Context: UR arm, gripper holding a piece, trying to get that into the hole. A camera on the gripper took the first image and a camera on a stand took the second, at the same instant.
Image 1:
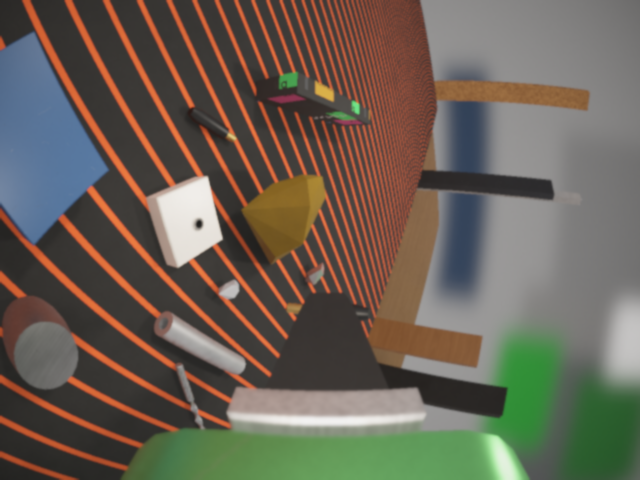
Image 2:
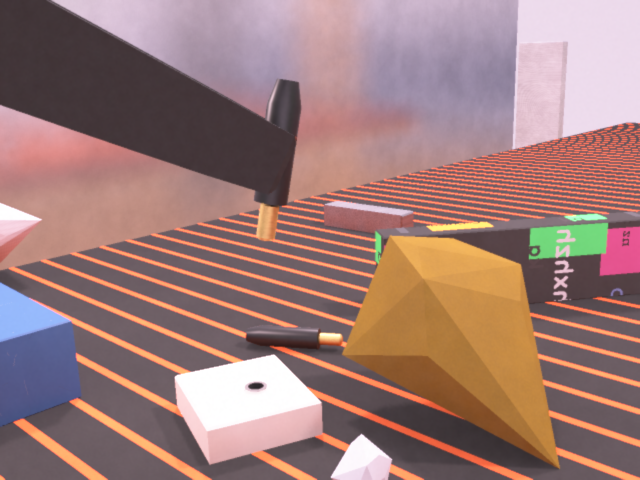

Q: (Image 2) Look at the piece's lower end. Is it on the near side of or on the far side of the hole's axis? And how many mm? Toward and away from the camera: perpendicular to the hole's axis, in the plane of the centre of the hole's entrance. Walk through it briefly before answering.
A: Image 2: tip at [265, 239], hole at [255, 386]
Image 1: tip at [287, 307], hole at [199, 224]
Let g be the gap along the axis, d the offset away from image 2's camera, and s the offset to the right in image 2
s ≈ 5.6 mm
In image 2 it looks 41.6 mm out along the axis: 0.9 g + 0.44 d - 0.01 s = 41.6
In image 1 it looks 40.8 mm across the axis (down is positive): -0.99 d - 0.16 s = 40.8
Solving: g = 66.9 mm, d = -42.1 mm
=> 42.1 mm to the near side
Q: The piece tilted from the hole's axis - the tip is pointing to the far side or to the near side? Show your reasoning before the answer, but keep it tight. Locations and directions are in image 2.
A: If it were straight, the piece would be seen about 75° from end-on
It's seen about 80° from end-on
Its tail end leans 80 - 75 = 5° to the far side, so its tip points to the near side
=> Near side
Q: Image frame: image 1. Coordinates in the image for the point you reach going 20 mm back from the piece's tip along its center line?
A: [321, 310]
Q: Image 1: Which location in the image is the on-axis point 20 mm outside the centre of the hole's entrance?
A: [219, 226]
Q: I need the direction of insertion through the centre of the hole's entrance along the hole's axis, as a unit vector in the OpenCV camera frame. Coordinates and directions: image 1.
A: [-0.88, -0.11, 0.47]
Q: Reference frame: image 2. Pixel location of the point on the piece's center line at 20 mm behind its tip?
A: [274, 171]
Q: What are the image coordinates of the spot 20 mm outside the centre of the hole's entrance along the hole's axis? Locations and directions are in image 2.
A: [253, 336]
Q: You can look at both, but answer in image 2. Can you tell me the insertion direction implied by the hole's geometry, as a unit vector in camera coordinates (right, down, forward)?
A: [0.03, 0.97, 0.26]
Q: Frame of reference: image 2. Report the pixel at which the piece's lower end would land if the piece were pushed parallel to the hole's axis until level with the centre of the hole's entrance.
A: [275, 445]
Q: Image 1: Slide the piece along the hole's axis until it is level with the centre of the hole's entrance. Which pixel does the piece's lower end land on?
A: [207, 285]
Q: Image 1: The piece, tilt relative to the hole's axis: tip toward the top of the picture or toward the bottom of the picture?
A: Down
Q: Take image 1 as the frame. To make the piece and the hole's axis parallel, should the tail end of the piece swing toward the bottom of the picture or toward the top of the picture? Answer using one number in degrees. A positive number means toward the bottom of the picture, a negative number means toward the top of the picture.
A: 7
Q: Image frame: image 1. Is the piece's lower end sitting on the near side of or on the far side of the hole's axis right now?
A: Far side
